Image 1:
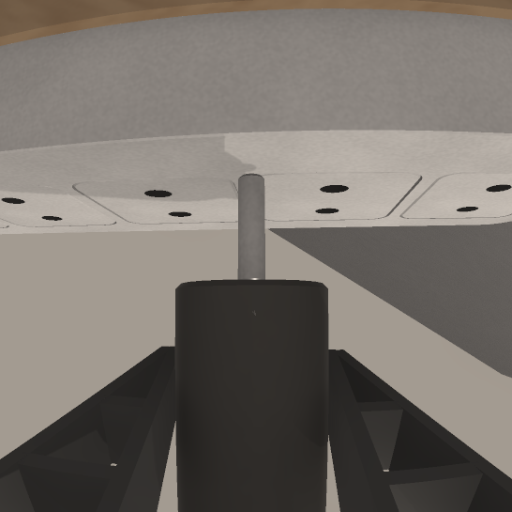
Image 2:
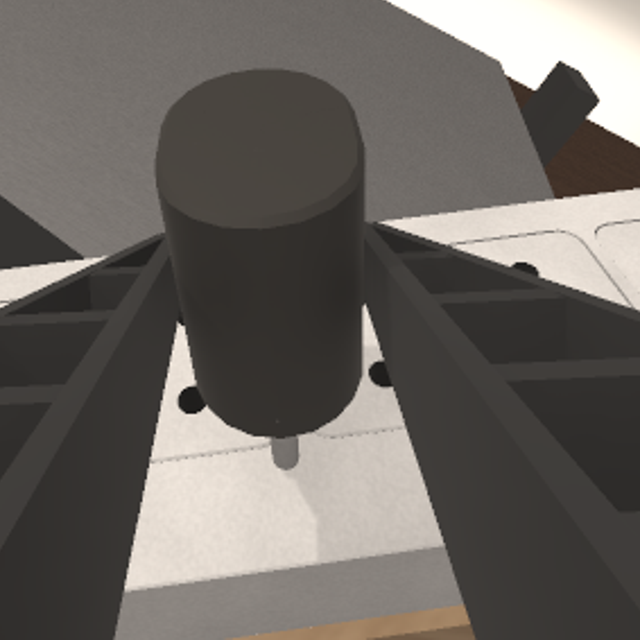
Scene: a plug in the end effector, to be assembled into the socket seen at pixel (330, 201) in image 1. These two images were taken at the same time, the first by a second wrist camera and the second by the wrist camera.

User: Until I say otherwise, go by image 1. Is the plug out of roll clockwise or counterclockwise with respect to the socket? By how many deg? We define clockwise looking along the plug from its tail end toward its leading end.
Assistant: clockwise, 5°

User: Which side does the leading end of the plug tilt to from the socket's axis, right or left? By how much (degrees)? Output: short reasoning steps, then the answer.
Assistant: Leading end at (251, 191)
50 mm back along its center line: (252, 461)
If it were straight, that would be at (252, 461)
The difference has a component of 0.0 px left
At about 5.48 px/mm, that's 0.0 / 5.48 = 0.0 mm
Its tail end leans asin(0.0 / 50) = 0° that way
Answer: 0°

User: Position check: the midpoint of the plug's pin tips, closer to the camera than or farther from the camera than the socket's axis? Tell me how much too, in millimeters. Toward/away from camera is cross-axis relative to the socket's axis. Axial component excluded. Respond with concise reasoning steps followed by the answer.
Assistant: Image 1: leading end at (251, 191), socket at (330, 201)
Image 2: leading end at (282, 404), socket at (191, 354)
Let g be the gap along the axis, d the offset away from image 1's camera, and s the offset to the right in image 1
s ≈ -15.7 mm
In image 1 it looks -2.4 mm out along the axis: 0.97 g + 0.24 d + 0.02 s = -2.4
In image 2 it looks -11.6 mm out along the axis: 0.61 g + 0.78 d + 0.1 s = -11.6
Solving: g = 1.3 mm, d = -13.9 mm
Answer: closer, 13.9 mm

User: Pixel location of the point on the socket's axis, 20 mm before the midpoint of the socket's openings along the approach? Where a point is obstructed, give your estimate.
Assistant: (333, 294)

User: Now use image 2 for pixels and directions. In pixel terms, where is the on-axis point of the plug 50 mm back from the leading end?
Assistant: (262, 182)

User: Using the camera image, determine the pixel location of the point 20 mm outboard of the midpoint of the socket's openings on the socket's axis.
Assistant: (177, 282)

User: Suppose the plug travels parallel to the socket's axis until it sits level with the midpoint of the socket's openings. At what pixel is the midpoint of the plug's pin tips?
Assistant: (282, 409)

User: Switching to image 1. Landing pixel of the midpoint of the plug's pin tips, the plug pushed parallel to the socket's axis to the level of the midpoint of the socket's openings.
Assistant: (251, 184)
